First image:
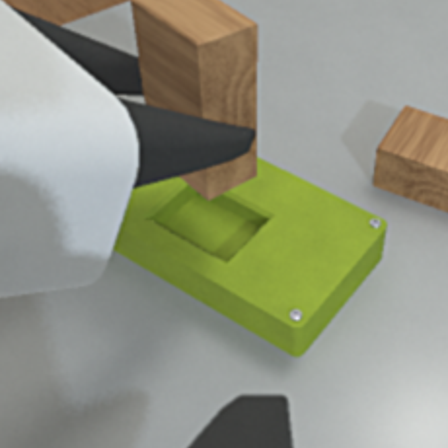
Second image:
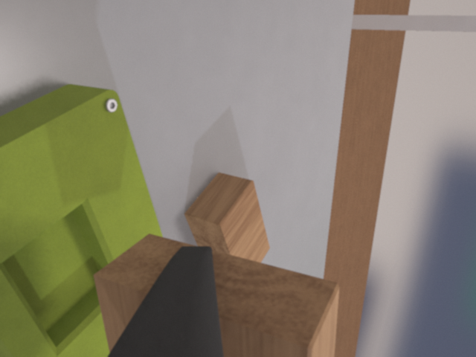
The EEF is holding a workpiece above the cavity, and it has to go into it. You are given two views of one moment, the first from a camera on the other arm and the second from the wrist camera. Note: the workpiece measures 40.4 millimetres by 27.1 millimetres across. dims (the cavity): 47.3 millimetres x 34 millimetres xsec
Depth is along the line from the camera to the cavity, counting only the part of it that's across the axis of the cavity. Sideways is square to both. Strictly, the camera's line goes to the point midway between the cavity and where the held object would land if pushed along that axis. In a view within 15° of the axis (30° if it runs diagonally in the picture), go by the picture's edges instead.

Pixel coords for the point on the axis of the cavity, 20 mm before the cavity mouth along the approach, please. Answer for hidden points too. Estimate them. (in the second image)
(107, 296)

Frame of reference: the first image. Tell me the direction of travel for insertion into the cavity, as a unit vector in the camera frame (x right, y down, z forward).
[-0.04, 0.56, 0.83]

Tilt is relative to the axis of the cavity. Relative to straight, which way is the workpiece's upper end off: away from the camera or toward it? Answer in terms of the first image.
Its upper end is off away from the camera.

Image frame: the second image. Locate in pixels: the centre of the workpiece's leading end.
(129, 300)

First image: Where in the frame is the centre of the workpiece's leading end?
(204, 166)

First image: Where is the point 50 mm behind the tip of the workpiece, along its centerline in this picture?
(197, 61)

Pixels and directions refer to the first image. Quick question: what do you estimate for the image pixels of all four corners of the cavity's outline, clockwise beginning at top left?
(148, 215), (194, 176), (269, 215), (225, 259)

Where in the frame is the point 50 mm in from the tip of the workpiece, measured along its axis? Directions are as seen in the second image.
(258, 346)

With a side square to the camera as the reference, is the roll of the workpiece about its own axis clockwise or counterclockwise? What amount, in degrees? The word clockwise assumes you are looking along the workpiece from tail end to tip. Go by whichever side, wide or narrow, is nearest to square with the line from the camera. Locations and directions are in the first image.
counterclockwise, 35°

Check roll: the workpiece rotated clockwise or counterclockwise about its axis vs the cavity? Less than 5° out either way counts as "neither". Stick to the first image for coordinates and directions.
clockwise

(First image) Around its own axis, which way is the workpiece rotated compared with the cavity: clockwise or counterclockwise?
clockwise

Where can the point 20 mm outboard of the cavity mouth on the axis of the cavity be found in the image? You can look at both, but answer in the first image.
(203, 185)

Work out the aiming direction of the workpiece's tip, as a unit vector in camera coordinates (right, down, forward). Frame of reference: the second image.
[-0.89, -0.15, 0.43]

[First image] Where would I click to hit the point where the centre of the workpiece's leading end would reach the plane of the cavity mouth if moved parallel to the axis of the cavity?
(211, 213)

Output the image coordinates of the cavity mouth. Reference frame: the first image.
(208, 215)

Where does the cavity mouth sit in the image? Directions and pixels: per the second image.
(72, 278)

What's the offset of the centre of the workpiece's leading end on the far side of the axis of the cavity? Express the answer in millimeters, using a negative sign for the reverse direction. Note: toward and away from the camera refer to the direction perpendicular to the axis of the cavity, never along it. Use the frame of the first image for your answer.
1.6

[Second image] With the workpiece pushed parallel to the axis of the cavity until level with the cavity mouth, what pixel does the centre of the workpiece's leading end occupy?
(76, 274)
